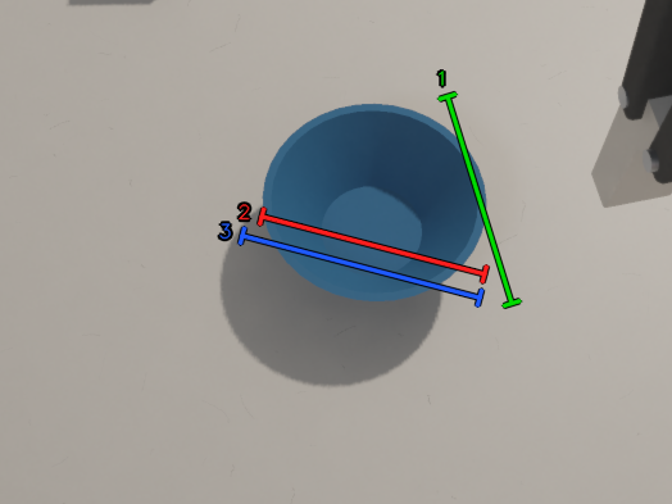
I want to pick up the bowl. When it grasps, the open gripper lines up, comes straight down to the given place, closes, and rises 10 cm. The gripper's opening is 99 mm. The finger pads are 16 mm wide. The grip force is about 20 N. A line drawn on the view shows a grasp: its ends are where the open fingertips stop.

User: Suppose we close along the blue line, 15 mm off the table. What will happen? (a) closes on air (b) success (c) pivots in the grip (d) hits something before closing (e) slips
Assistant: b
